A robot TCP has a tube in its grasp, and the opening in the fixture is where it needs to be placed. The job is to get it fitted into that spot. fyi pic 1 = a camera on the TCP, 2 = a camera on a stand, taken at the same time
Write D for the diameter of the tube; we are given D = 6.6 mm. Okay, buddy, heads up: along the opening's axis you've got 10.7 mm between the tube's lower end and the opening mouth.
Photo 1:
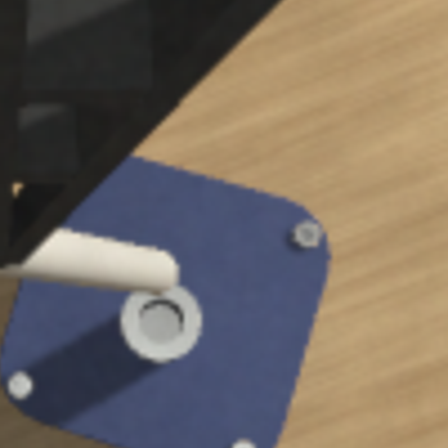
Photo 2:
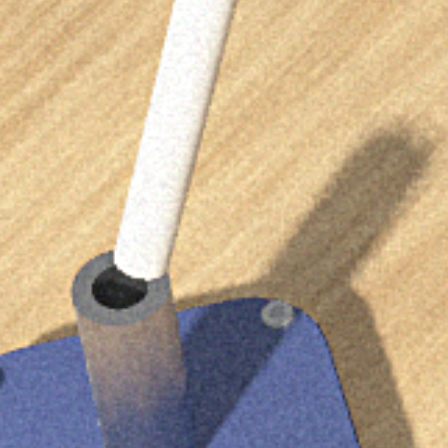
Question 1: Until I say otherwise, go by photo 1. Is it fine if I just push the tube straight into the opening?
No. Tilt the tube's back end 21° right, pivoting on its tip. Move the tube 0.8 mm right and 6.6 mm down in the image. Then slide it straight in.
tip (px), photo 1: (156, 272)
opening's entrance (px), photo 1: (161, 320)
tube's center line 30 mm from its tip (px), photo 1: (75, 259)
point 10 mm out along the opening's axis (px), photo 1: (162, 317)
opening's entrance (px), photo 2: (120, 286)
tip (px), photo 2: (141, 260)
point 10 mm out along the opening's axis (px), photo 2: (110, 232)
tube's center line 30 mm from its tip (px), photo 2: (193, 50)
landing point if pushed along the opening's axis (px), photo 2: (152, 319)
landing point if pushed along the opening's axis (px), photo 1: (155, 278)
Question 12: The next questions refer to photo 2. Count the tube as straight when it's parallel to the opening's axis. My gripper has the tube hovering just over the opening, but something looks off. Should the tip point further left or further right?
Further right.
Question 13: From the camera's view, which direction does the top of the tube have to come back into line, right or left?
Left
